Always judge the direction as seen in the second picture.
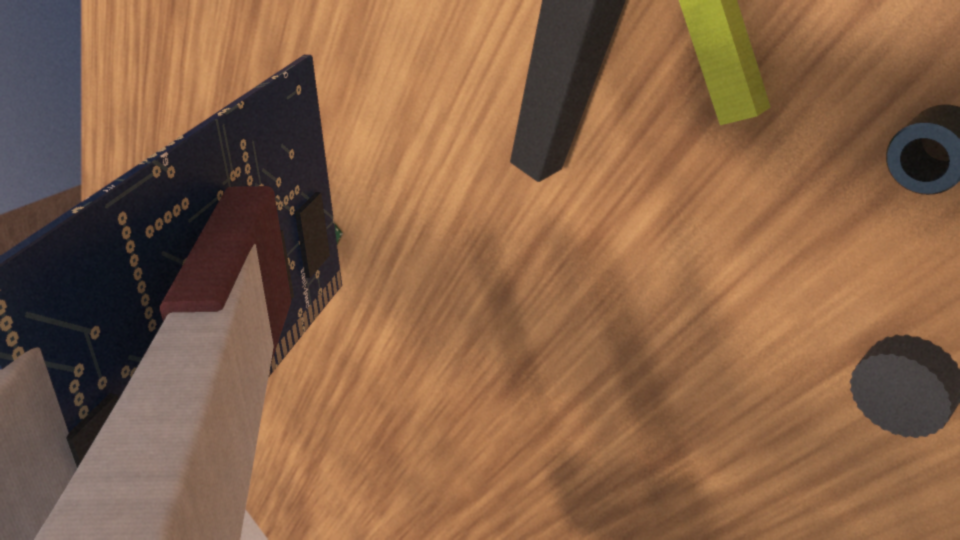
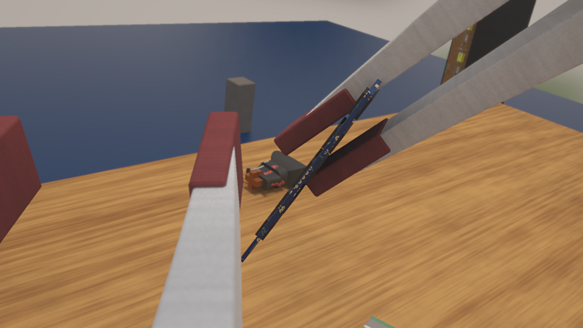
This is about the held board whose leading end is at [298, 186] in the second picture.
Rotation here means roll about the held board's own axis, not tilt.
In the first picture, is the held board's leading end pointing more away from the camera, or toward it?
Away
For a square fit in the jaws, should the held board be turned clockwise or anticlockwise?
Clockwise
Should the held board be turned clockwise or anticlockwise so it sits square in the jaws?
Clockwise
